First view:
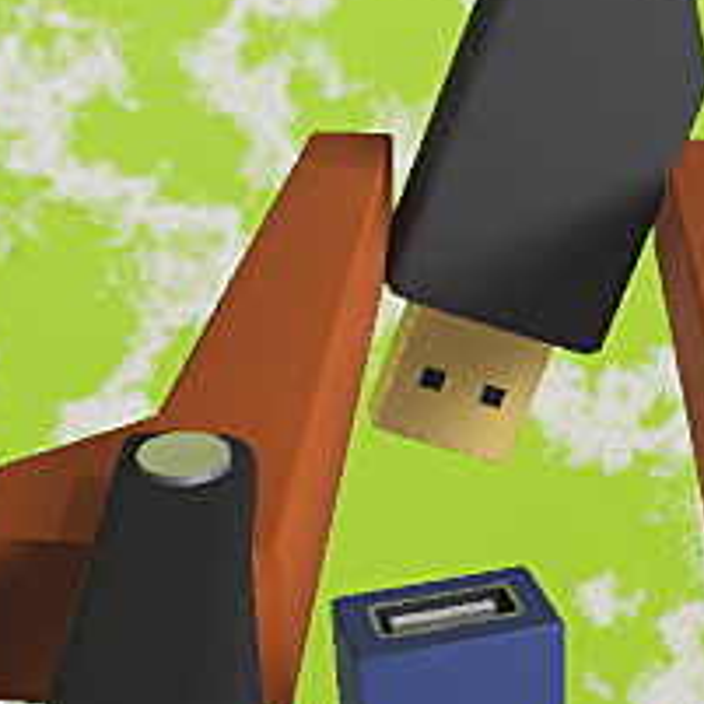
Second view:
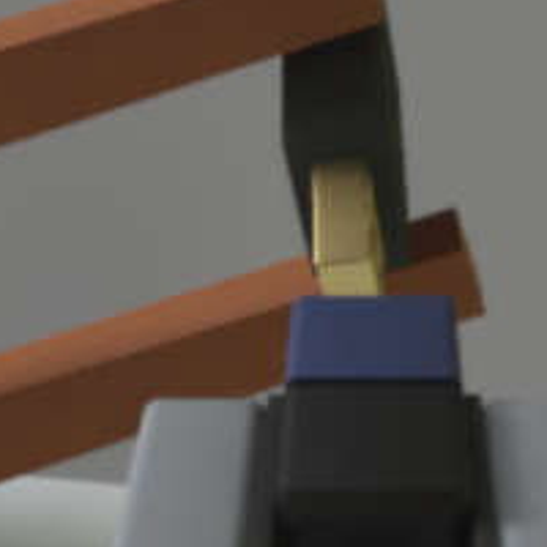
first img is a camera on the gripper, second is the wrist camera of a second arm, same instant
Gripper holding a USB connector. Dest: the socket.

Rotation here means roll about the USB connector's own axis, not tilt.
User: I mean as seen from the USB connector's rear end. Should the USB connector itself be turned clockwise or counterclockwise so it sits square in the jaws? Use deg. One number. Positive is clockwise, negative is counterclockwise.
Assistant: +11

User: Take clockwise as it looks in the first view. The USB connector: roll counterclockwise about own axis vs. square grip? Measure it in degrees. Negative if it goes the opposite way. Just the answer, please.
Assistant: +11
